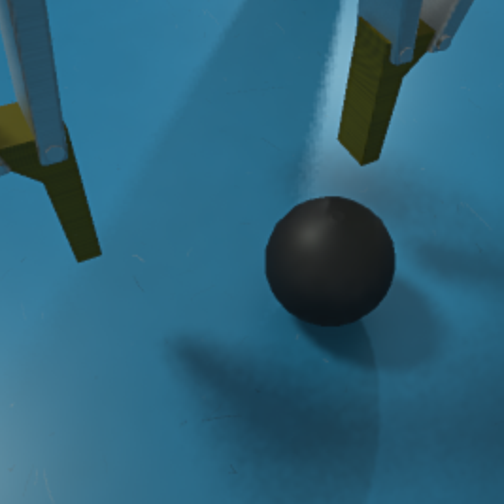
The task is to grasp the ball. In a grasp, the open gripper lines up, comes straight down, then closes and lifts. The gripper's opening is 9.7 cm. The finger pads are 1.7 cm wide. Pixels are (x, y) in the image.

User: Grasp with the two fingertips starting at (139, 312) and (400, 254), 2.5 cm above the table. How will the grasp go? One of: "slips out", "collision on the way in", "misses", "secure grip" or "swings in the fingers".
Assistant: secure grip
